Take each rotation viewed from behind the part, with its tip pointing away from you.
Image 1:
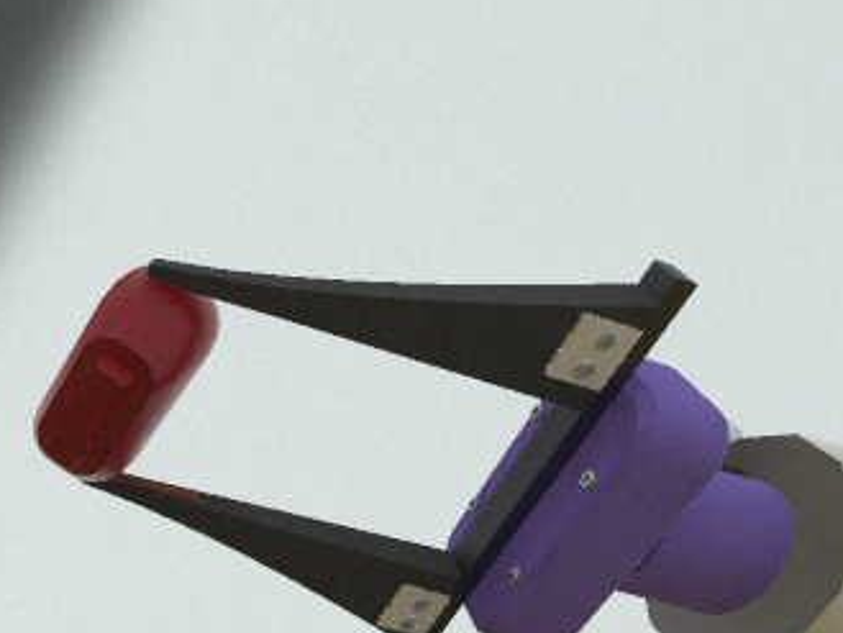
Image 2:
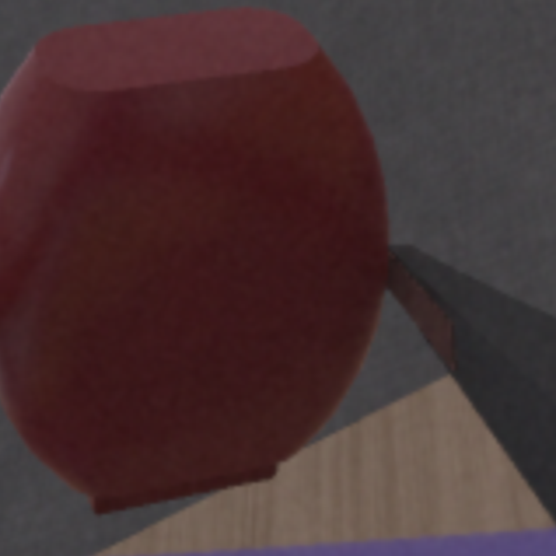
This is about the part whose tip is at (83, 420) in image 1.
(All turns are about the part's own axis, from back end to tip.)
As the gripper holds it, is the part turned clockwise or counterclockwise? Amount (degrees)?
Counterclockwise, 13 degrees
